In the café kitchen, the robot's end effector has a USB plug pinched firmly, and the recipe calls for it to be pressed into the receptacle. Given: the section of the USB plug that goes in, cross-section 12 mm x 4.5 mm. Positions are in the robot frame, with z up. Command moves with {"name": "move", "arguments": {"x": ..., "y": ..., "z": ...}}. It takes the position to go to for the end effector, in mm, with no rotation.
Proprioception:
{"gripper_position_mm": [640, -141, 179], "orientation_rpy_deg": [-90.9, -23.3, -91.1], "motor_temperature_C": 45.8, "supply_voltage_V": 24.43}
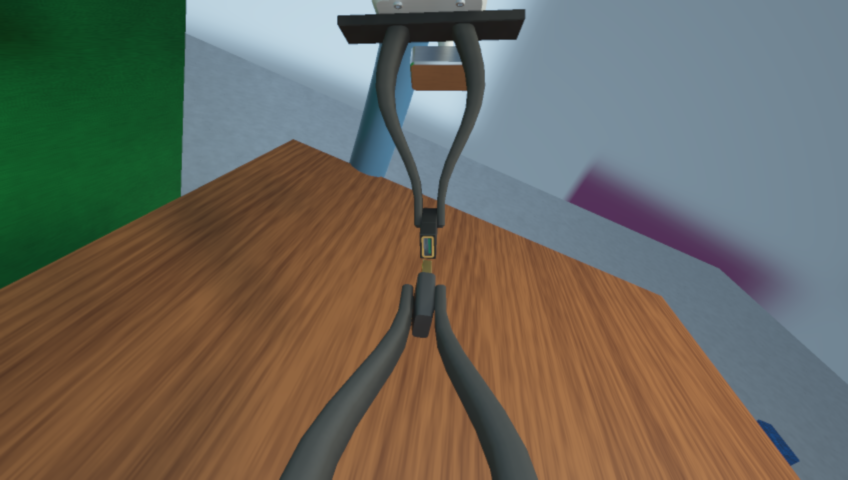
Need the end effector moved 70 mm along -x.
{"name": "move", "arguments": {"x": 570, "y": -141, "z": 179}}
